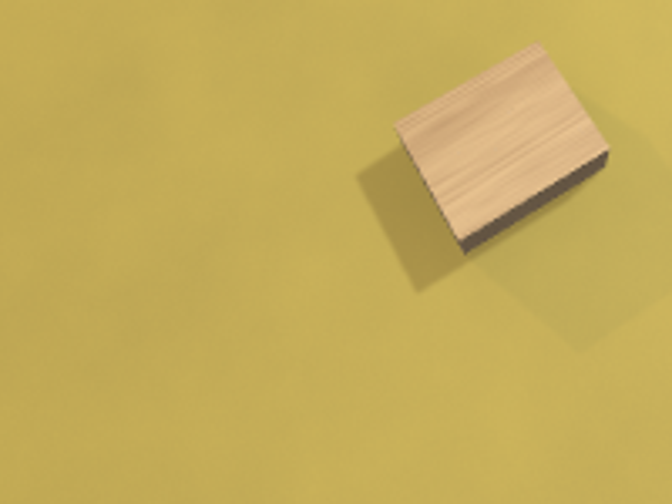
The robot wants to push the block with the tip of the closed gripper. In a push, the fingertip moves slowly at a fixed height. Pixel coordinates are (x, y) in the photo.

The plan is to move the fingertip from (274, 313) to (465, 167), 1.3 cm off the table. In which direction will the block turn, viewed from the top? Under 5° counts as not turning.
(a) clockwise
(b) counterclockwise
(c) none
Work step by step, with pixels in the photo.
In the photo, it goes mostly right.
The center of mass is at (501, 145). Projected to the push's height, it's at (501, 140).
The push's line passes through the center of mass.
Pushing right, through the center of mass, slides it with almost no turn.
Answer: c
